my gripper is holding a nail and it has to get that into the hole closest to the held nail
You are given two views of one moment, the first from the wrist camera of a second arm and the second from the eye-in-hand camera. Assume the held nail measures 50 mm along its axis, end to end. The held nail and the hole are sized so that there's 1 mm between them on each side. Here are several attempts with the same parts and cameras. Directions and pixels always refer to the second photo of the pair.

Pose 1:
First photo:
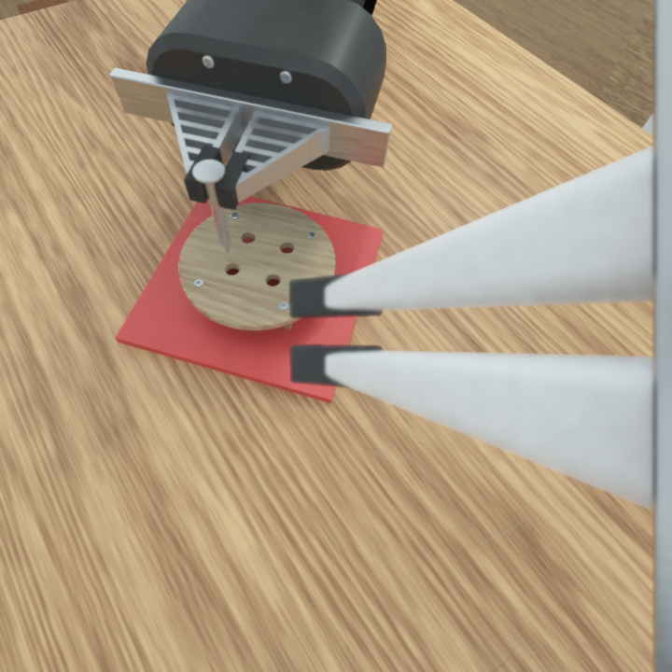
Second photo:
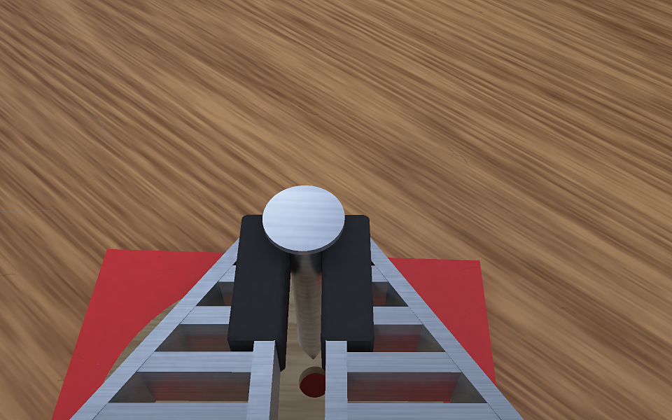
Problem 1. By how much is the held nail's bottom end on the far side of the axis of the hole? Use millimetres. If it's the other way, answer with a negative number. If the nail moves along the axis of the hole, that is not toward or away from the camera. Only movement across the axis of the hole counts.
0.0

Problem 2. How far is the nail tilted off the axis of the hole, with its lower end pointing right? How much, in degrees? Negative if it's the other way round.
0

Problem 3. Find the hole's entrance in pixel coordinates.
(314, 381)

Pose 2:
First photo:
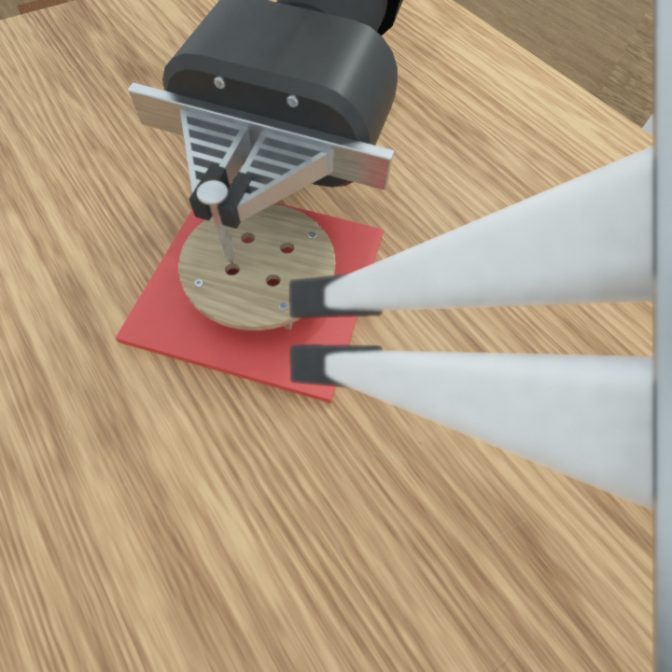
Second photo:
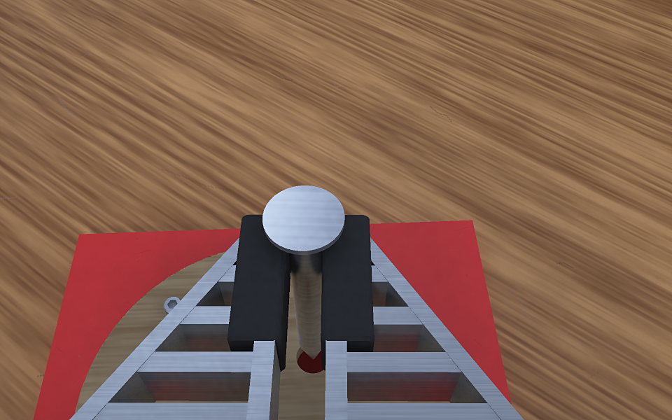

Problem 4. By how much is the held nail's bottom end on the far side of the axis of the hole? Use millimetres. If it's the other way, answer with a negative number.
-1.3

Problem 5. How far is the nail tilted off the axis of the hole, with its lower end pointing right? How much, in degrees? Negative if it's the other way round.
0

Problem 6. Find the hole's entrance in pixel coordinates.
(313, 356)

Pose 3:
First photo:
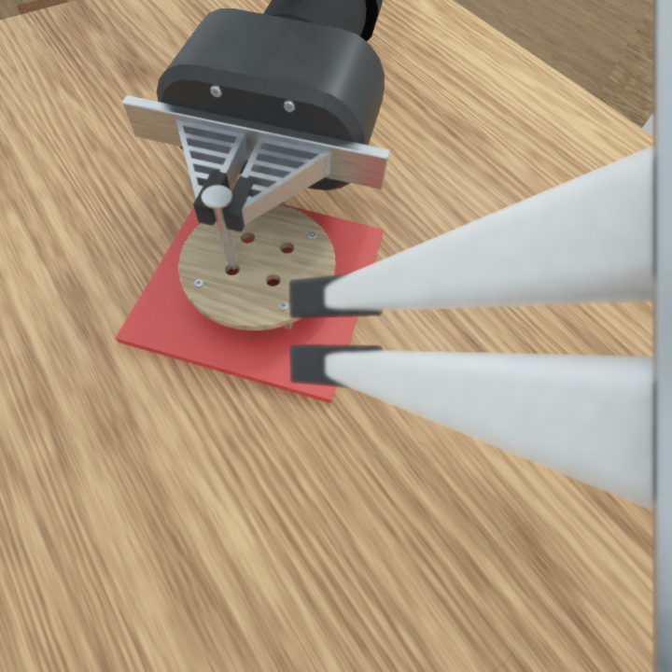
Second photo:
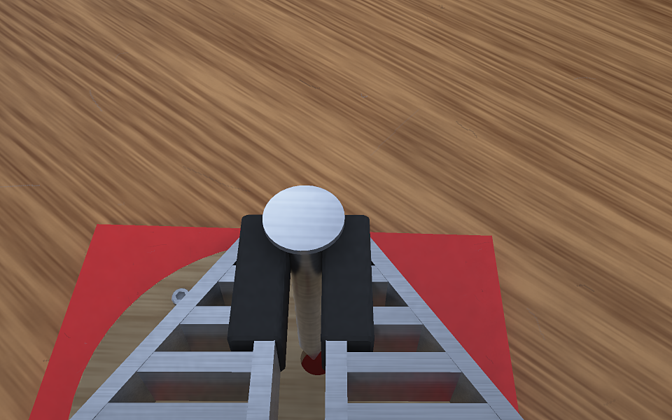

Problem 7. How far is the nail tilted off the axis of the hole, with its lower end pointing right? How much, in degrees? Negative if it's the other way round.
0

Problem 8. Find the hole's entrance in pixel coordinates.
(317, 358)

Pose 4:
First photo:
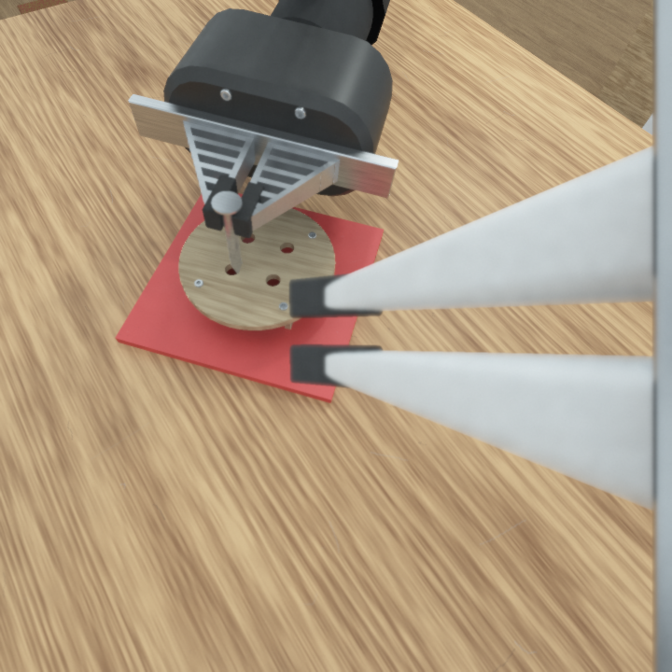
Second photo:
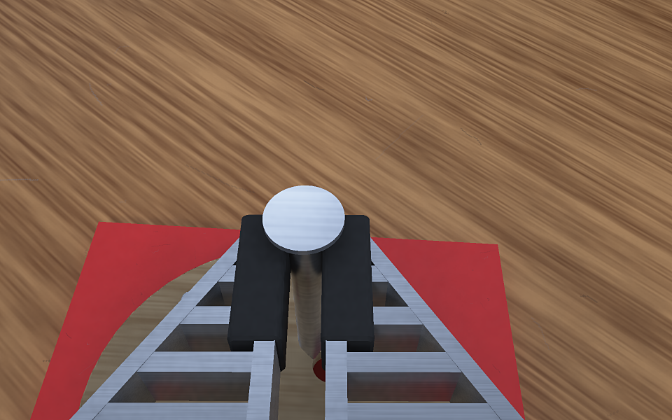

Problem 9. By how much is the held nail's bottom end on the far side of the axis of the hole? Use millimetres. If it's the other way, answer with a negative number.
1.6

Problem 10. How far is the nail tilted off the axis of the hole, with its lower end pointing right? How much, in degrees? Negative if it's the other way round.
3

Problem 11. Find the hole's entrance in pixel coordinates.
(330, 365)

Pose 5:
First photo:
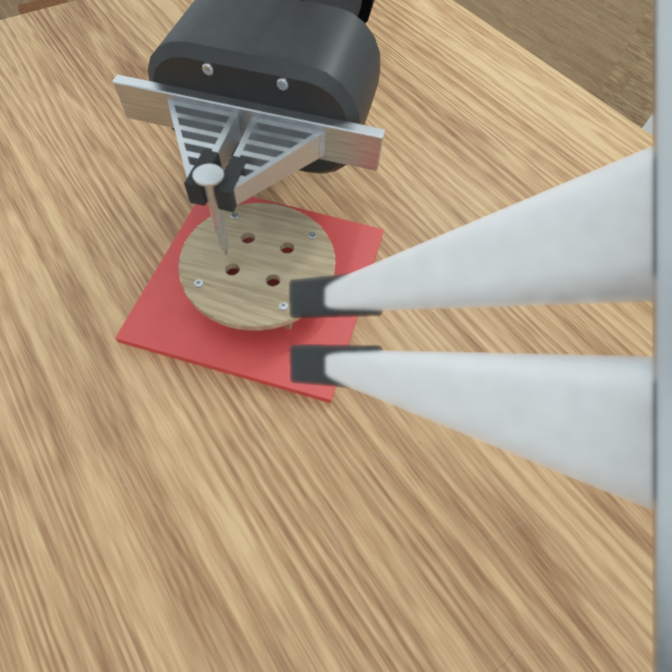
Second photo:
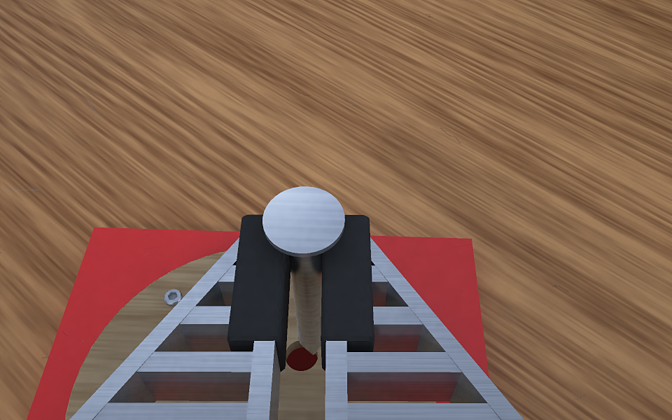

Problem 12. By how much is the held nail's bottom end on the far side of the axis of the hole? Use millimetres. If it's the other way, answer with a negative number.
-3.1

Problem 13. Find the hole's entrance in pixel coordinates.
(301, 355)

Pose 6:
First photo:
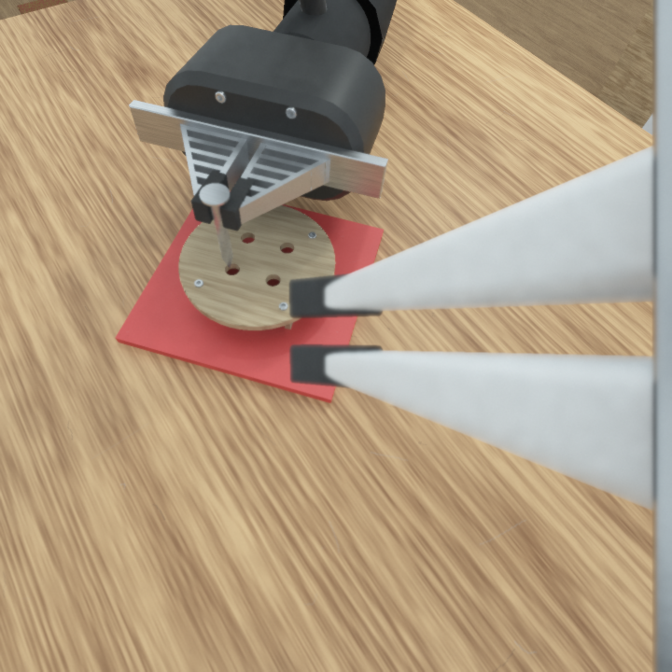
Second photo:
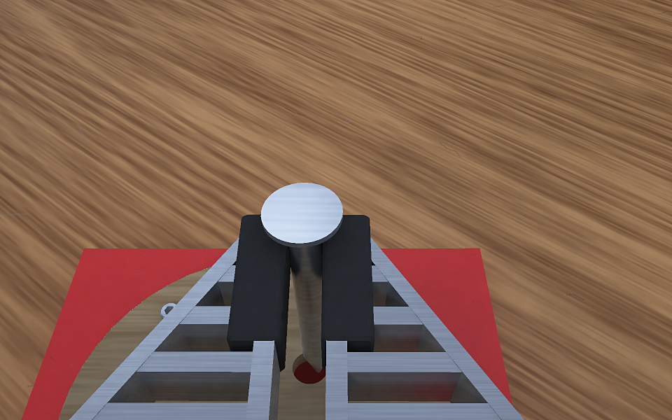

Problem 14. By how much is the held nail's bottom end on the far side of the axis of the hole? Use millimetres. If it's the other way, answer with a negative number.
-1.0

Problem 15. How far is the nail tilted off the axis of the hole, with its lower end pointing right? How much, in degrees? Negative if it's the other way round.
2

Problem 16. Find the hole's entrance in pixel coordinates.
(310, 367)
